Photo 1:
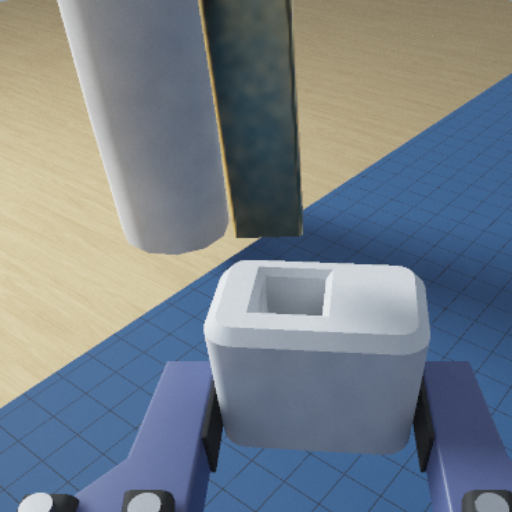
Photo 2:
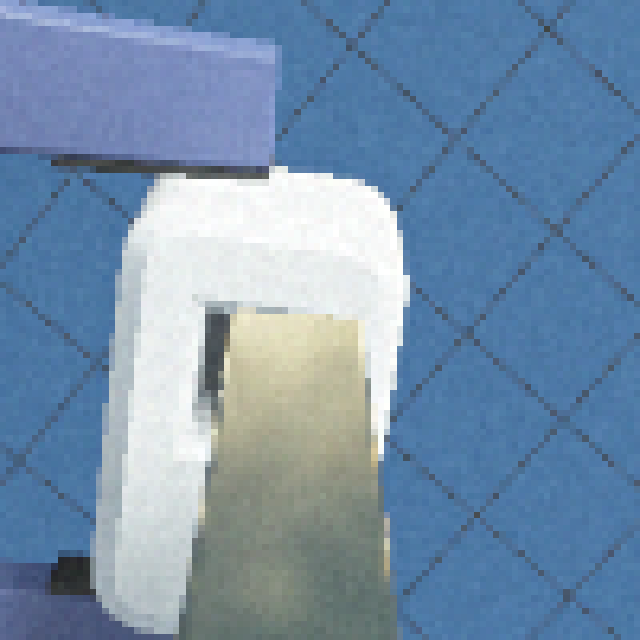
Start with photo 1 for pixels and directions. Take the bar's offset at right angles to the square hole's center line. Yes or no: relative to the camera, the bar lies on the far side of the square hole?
Yes
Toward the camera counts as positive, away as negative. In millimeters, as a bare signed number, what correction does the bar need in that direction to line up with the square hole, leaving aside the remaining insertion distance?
2.9
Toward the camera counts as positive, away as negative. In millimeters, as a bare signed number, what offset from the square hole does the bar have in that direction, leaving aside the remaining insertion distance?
-2.9
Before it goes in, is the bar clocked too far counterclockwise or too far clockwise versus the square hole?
counterclockwise
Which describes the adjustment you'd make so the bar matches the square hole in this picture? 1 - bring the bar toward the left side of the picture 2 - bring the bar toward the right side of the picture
2
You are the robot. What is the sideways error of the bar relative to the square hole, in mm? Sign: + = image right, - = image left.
-2.8 mm
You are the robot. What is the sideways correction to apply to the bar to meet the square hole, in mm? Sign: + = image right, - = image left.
+2.8 mm
